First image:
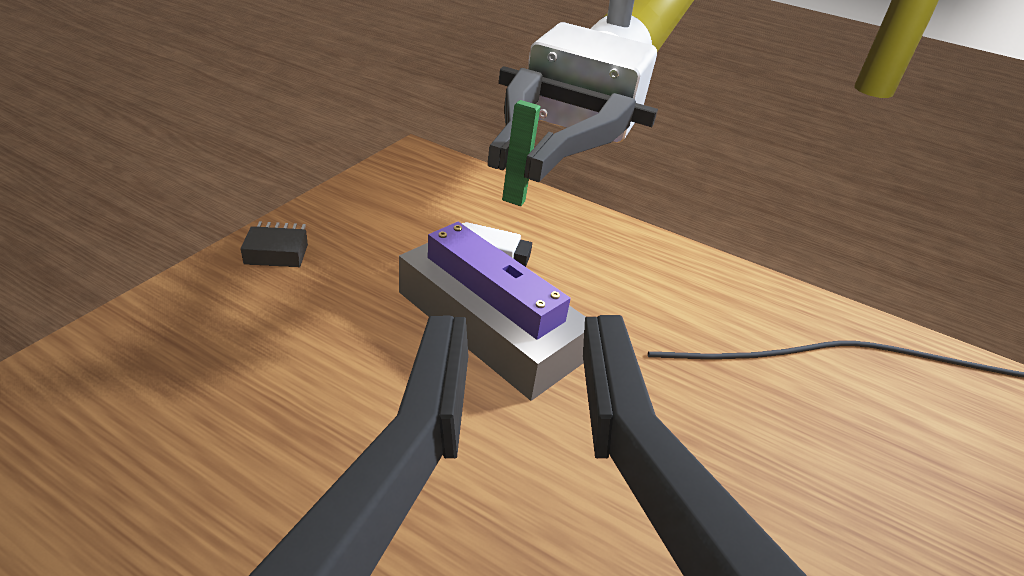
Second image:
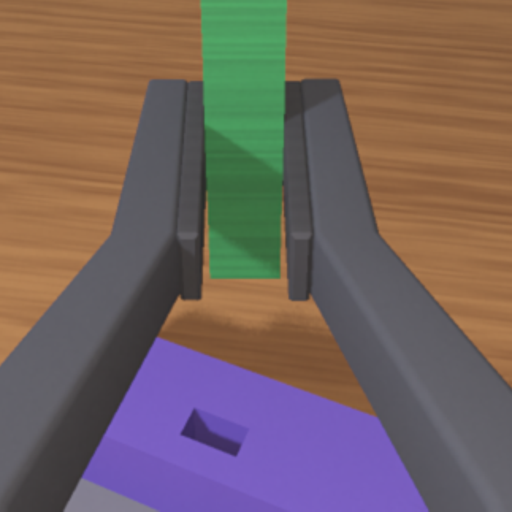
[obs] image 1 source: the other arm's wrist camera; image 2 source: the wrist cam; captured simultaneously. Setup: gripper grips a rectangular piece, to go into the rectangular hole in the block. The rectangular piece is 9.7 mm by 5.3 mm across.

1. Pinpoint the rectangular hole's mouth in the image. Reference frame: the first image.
(512, 271)
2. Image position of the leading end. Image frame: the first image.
(513, 201)
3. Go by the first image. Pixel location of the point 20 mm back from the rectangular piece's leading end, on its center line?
(519, 163)
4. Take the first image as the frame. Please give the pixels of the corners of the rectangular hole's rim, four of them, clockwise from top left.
(501, 268), (509, 264), (523, 274), (515, 278)
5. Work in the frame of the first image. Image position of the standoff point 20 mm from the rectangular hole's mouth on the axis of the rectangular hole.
(517, 238)
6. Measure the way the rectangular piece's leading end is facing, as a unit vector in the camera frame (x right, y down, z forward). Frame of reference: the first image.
[-0.12, 0.76, 0.64]
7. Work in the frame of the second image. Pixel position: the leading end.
(244, 267)
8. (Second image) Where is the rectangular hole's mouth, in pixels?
(214, 431)
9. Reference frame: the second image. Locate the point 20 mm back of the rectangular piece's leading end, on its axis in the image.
(244, 158)
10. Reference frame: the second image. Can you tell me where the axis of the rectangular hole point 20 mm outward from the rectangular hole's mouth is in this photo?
(214, 351)
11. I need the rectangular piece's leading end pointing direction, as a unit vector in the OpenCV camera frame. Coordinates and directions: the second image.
[0.02, 0.83, 0.55]
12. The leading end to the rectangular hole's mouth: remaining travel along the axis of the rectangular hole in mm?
38.8 mm
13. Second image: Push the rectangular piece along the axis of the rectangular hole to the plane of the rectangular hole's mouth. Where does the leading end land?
(240, 435)
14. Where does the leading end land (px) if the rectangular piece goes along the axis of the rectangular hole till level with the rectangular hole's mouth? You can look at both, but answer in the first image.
(505, 268)
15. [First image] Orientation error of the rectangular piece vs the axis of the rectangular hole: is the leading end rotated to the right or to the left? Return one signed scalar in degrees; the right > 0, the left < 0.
-1
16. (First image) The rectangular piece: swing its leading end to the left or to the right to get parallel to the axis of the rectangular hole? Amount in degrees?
right, 1°
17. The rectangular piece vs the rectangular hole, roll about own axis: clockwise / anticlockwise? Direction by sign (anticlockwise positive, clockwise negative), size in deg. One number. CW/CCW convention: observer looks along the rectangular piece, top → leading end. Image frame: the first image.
23
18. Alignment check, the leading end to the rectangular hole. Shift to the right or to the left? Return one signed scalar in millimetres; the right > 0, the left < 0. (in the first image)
3.8
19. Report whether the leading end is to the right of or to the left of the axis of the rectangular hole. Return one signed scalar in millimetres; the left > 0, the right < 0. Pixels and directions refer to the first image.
3.8
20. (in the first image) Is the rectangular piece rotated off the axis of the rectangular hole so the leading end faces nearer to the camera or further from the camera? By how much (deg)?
further, 1°
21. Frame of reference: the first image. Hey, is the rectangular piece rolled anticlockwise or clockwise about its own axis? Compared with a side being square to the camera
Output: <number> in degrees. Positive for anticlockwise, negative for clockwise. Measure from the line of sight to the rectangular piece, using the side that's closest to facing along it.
-18
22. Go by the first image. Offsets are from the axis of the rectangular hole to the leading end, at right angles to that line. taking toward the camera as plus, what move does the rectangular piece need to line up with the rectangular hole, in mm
+1.8 mm
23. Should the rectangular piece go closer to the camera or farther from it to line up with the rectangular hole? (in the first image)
Closer
